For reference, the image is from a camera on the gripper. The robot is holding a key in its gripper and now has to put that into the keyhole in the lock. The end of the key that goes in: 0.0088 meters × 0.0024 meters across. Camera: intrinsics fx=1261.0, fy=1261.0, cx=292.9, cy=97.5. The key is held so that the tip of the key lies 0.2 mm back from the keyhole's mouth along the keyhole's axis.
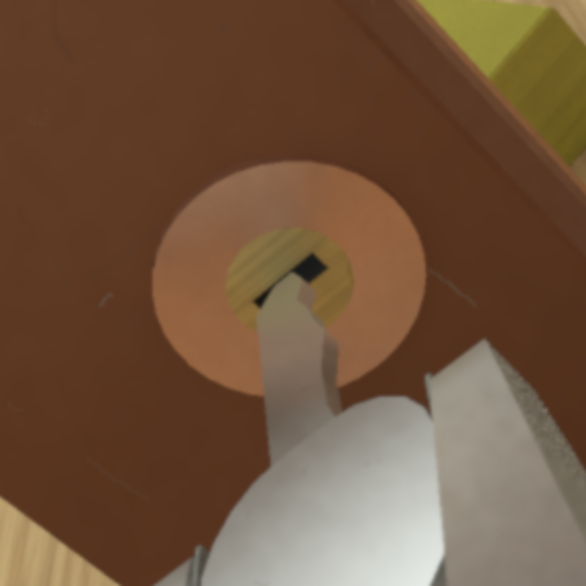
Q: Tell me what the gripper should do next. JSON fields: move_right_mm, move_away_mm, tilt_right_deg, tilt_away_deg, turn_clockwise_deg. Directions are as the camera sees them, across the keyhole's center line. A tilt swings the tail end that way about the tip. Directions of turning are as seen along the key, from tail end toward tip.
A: {"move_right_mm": 0.0, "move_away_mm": 0.0, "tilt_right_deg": 0, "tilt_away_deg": 0, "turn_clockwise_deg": 0}

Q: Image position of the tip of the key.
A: (290, 285)

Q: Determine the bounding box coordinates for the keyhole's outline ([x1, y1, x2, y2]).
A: [251, 251, 329, 316]

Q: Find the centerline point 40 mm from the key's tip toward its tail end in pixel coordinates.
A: (327, 535)

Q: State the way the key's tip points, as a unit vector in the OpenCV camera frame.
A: [-0.08, -0.40, 0.91]

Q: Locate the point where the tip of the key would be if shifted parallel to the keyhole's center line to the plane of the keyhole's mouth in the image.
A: (290, 284)

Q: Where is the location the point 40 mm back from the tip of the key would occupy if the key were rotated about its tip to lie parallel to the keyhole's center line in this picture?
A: (327, 535)
